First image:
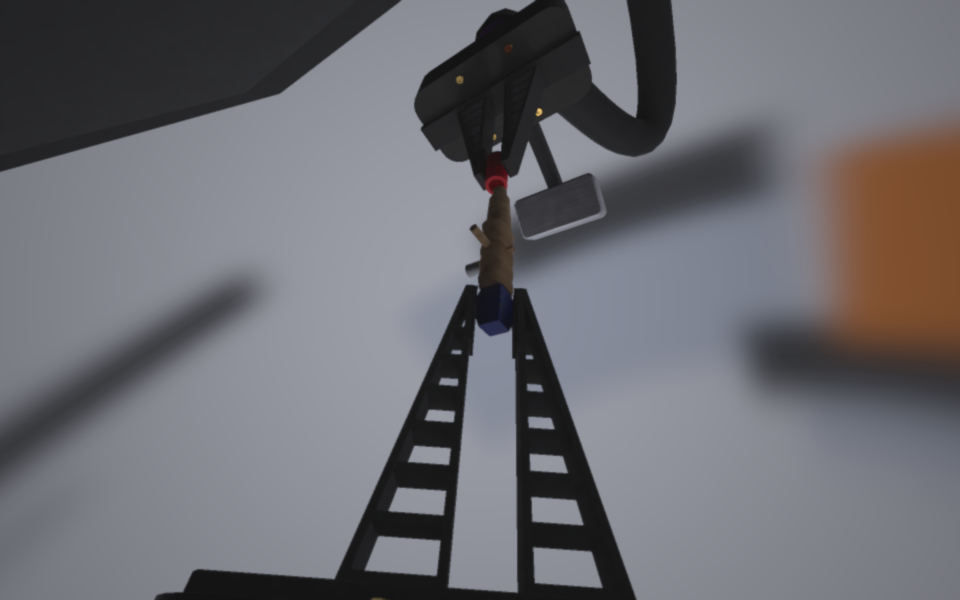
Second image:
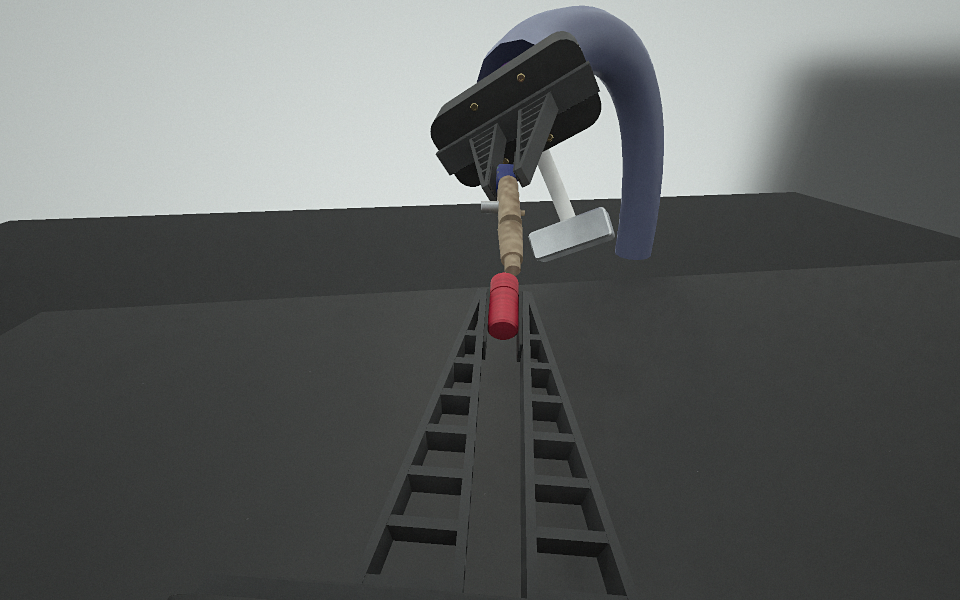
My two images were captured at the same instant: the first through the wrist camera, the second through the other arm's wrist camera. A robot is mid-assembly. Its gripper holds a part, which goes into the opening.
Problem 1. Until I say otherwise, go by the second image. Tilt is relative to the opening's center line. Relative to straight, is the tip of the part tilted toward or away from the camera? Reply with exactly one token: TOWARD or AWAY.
AWAY
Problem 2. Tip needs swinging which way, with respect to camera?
Toward the camera.
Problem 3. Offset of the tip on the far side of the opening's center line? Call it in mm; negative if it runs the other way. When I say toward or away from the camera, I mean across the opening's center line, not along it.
2.3
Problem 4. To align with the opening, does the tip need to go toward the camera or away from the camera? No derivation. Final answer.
toward
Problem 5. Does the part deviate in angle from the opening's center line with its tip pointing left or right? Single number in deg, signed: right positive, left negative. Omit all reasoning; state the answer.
3
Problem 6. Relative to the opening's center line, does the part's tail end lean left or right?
left
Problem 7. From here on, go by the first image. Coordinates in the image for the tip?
(499, 191)
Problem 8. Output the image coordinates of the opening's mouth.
(496, 185)
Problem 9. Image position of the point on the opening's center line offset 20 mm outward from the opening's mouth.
(495, 211)
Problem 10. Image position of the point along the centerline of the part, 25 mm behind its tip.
(498, 232)
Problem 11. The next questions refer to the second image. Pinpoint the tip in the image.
(512, 270)
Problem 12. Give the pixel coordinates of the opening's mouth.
(504, 283)
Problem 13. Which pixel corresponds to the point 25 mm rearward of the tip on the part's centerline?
(510, 229)
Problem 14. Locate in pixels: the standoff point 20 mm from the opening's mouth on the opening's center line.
(505, 250)
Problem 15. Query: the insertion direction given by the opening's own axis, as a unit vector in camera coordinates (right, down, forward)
[-0.07, 0.70, -0.72]
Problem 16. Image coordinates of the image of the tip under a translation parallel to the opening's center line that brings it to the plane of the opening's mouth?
(512, 287)
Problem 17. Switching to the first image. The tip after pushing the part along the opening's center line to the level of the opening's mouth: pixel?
(500, 179)
